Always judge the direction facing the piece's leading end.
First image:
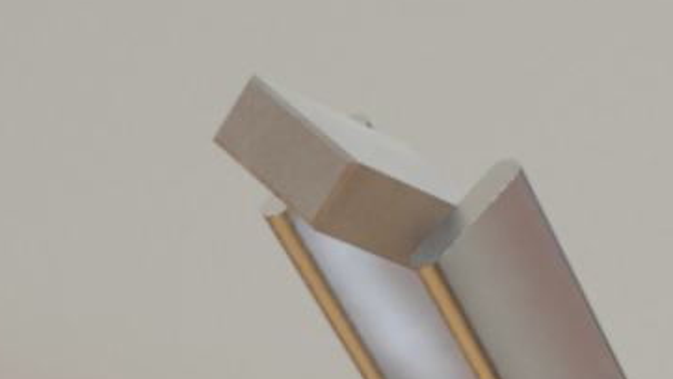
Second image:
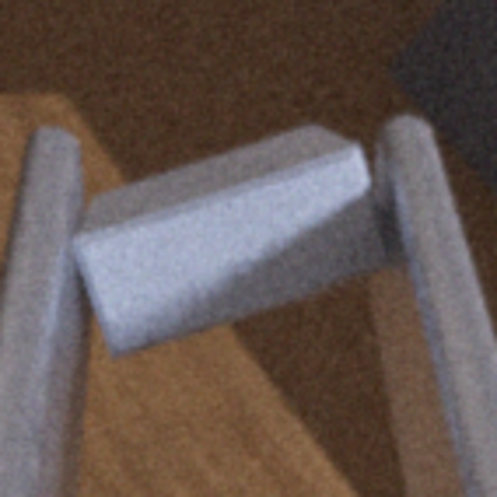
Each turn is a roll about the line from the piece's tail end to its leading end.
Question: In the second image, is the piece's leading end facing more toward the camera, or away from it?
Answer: Away
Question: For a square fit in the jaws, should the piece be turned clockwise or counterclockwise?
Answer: Counterclockwise
